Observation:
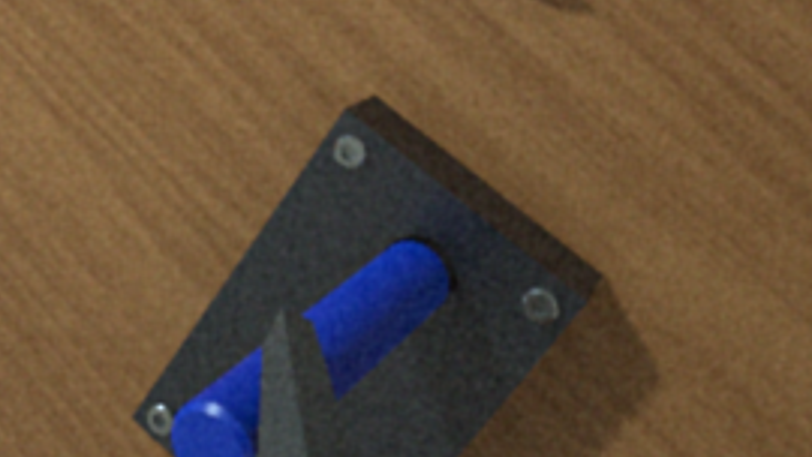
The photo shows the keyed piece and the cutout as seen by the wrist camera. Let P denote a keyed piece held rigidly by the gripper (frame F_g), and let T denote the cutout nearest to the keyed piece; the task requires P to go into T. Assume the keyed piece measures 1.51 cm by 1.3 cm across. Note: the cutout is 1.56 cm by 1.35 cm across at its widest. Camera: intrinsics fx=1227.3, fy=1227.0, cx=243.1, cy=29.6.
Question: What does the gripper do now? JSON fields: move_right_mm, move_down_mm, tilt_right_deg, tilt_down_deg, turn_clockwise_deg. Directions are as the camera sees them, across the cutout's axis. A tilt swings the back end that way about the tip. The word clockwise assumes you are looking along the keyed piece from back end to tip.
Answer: {"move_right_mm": -0.8, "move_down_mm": 1.1, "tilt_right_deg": 6, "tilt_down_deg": -5, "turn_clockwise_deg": 7}
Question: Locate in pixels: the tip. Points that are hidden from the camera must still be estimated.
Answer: (415, 275)
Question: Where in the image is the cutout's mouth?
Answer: (417, 274)
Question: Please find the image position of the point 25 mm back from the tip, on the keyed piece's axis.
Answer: (350, 331)
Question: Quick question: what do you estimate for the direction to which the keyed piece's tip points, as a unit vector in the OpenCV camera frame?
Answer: [0.53, -0.18, 0.83]
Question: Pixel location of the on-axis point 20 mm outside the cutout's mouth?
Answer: (380, 309)
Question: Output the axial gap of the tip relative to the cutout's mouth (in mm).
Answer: 3.9 mm
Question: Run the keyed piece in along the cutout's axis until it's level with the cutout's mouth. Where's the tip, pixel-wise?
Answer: (422, 269)
